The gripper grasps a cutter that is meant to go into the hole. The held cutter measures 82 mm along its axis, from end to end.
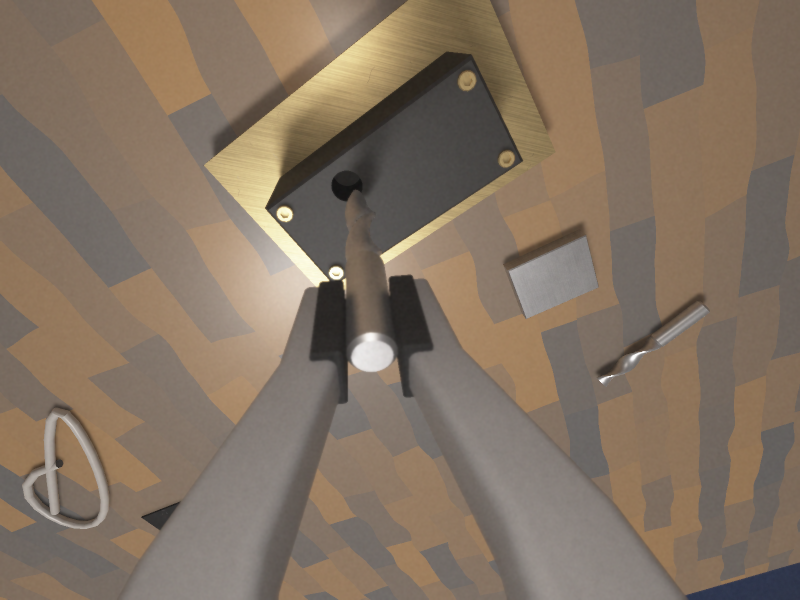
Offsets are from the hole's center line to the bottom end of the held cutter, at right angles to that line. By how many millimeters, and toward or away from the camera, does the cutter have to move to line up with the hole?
4 mm toward the camera.

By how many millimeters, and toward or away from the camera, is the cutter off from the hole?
4 mm away from the camera.

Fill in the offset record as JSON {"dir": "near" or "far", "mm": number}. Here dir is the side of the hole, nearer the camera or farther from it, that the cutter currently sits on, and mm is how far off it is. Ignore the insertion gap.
{"dir": "far", "mm": 4}

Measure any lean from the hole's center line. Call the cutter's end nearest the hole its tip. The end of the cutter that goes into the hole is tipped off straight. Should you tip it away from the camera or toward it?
away

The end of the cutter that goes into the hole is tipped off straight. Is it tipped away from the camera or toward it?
toward

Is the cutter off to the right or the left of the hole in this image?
The right

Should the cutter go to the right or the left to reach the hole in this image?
The left

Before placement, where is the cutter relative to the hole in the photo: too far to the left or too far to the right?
It's too far to the right.
